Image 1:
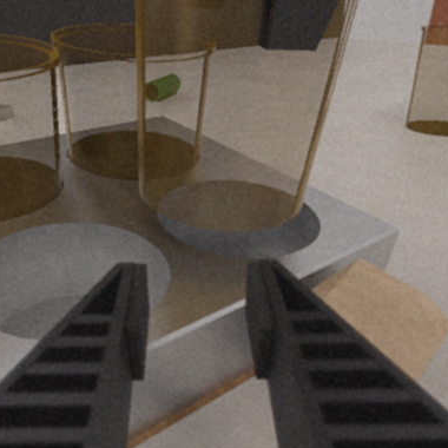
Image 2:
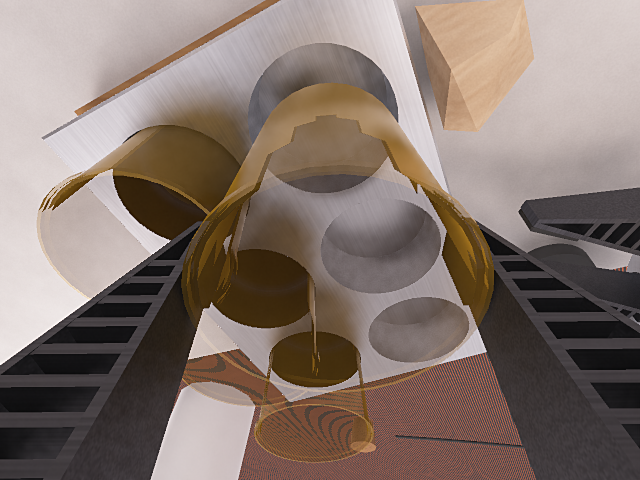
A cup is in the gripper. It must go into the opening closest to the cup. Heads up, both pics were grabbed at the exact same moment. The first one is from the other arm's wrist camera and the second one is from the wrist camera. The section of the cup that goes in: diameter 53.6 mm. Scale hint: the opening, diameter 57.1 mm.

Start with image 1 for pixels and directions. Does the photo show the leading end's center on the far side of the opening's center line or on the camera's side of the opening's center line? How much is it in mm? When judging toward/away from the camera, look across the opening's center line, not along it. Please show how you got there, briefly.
Image 1: leading end at [220, 191], opening at [238, 213]
Image 2: leading end at [330, 159], opening at [323, 127]
Let g be the gap along the axis, d the offset away from image 1's camera, and s the offset to the right in image 1
s ≈ -7.1 mm
In image 1 it looks 6.6 mm out along the axis: 0.89 g + 0.46 d + 0.01 s = 6.6
In image 2 it looks 2.4 mm across the axis (right is positive): -0.93 d + 0.38 s = 2.4
Solving: g = 10.3 mm, d = -5.5 mm
Answer: 5.5 mm to the camera's side
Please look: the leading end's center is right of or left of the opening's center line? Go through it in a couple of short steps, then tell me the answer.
Leading end at [220, 191], opening at [238, 213]
Gap along the axis ≈ 10.3 mm
Pushed straight in, it lands at [217, 218]
Its miss has a component of 20.4 px left
Scale that way ≈ 2.89 px/mm
Offset = 20.4 / 2.89 = 7.1 mm
Answer: Left
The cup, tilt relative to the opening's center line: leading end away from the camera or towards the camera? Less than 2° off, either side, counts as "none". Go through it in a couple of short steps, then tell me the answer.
If it were straight, the cup would be seen about 65° from end-on
It's seen about 66° from end-on
Its rear end leans 66 - 65 = 1° away from the camera, so its leading end points towards the camera
Answer: none
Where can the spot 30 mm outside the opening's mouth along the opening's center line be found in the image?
[250, 128]
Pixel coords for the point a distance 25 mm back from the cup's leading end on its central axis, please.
[229, 114]
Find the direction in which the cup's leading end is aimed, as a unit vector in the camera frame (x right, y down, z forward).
[-0.07, 0.80, 0.59]
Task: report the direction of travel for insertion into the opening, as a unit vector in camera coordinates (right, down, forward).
[-0.06, 0.80, 0.59]
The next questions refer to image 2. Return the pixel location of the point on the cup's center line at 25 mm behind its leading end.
[331, 191]
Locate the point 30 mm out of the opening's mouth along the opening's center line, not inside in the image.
[323, 159]
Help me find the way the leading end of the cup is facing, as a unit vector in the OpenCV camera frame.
[0.01, -0.58, 0.81]
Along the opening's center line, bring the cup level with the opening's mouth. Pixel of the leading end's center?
[329, 148]
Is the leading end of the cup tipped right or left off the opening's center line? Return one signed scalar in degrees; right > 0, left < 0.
0
